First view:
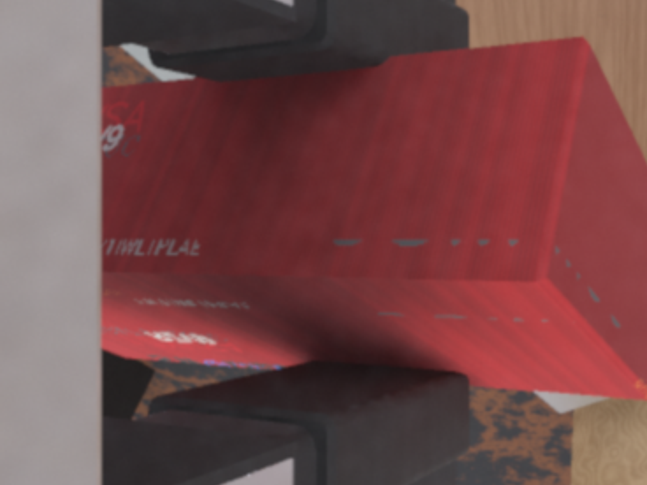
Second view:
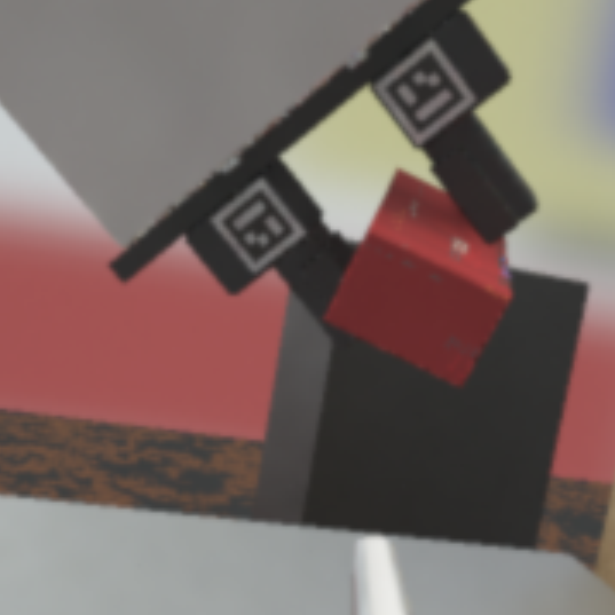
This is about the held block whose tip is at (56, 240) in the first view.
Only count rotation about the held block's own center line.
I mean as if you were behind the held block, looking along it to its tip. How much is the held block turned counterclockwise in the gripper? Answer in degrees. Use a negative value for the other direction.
-26
